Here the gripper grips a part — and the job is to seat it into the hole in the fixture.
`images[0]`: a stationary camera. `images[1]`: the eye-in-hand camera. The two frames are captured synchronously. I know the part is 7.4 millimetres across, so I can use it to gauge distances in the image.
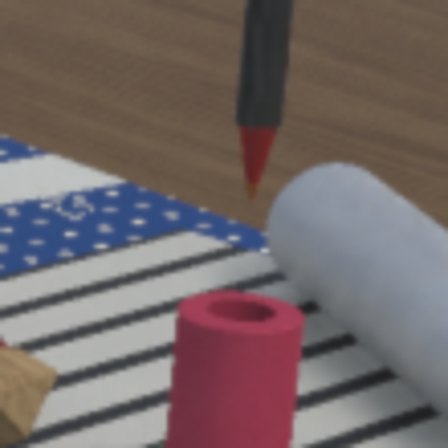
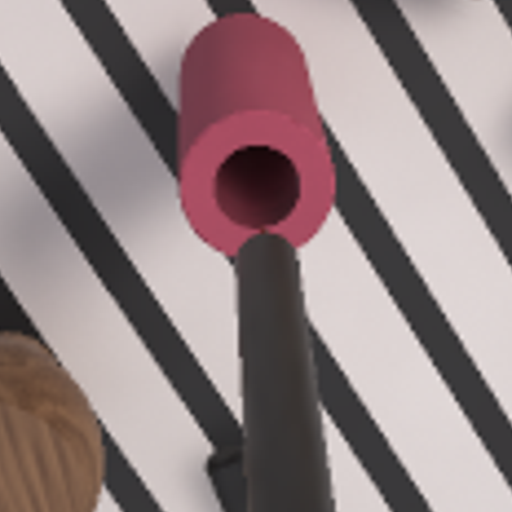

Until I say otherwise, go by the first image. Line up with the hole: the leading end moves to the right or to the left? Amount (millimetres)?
0.1 mm right
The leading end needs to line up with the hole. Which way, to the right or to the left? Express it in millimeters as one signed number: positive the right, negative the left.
0.1
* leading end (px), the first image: [250, 200]
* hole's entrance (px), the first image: [240, 310]
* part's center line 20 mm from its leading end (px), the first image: [262, 79]
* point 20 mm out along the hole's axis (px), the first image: [252, 192]
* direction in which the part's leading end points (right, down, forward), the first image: [-0.02, 0.95, 0.32]
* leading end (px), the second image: [263, 230]
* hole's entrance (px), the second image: [257, 187]
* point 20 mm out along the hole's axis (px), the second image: [262, 232]
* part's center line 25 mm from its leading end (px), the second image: [270, 297]
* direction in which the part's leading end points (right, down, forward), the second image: [-0.06, -0.33, 0.94]
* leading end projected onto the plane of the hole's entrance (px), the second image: [258, 188]
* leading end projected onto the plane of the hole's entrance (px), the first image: [240, 311]
